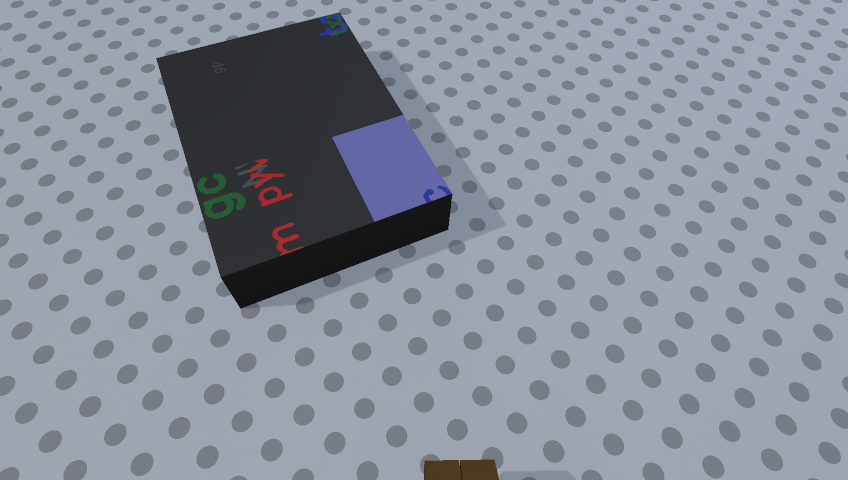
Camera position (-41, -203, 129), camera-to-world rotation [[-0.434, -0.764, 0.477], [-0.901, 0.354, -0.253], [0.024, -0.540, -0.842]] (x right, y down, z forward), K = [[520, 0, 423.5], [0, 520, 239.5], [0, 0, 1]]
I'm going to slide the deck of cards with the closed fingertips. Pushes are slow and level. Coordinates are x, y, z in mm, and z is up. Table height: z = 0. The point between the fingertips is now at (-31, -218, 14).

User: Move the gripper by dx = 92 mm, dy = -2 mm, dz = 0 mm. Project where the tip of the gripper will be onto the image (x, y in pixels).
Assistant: (314, 164)

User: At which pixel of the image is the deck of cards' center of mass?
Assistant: (296, 140)

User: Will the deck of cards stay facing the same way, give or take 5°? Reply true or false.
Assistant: true
